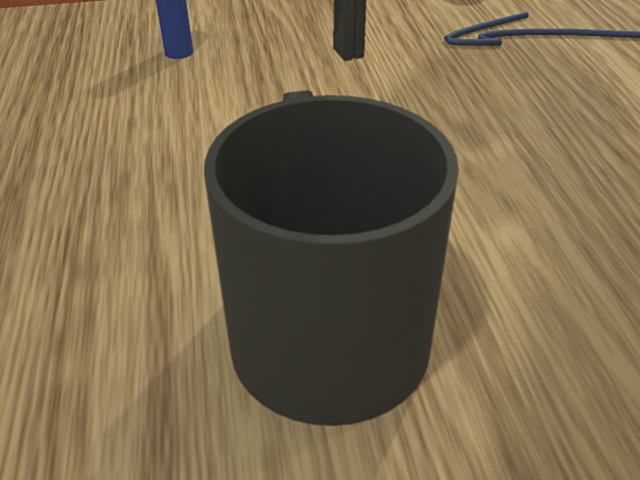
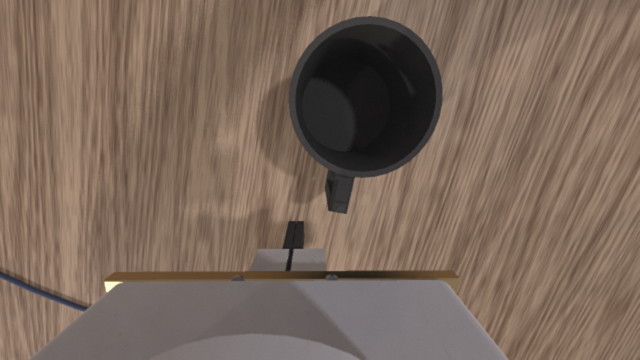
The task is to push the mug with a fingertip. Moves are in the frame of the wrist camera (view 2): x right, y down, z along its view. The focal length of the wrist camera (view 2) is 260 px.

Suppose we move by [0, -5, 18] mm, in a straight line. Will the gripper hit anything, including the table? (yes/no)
no

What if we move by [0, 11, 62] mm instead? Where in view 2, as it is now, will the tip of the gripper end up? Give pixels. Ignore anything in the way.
[303, 227]

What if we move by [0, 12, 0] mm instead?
[296, 249]

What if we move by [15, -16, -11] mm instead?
[321, 204]

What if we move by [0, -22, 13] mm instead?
[298, 192]

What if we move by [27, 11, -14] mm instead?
[341, 253]

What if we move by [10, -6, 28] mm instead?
[313, 214]

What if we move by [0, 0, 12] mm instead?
[298, 226]

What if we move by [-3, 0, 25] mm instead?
[295, 222]
